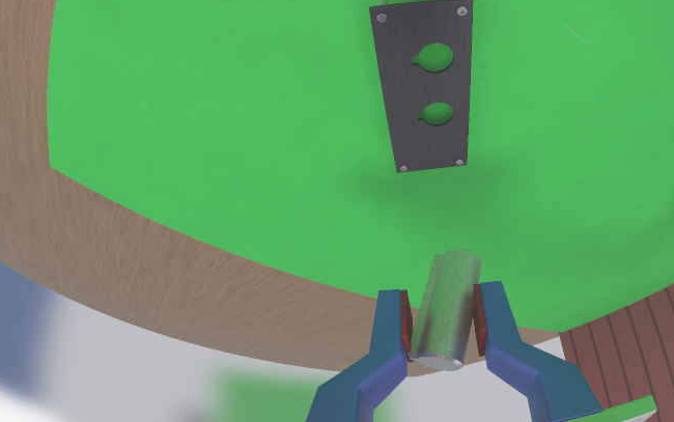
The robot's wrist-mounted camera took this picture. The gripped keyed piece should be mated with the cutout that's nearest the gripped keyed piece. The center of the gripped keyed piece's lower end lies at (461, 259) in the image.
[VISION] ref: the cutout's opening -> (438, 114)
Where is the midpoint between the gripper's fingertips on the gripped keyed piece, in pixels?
(441, 302)
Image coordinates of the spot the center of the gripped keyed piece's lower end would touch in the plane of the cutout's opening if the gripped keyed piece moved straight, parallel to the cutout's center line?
(436, 114)
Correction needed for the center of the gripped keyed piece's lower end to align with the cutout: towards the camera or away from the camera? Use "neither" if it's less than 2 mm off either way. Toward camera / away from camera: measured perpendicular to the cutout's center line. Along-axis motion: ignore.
neither
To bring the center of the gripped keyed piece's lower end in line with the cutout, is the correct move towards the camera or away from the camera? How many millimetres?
Away, 0.4 mm
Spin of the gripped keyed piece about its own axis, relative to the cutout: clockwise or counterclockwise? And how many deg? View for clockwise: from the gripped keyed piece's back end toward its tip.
0°
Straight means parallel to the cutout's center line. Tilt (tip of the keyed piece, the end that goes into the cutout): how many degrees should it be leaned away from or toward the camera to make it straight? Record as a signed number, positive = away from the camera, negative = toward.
-11°
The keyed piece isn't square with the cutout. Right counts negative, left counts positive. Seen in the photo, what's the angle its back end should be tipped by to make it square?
-18°
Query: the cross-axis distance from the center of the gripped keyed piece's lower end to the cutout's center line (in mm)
1.1 mm
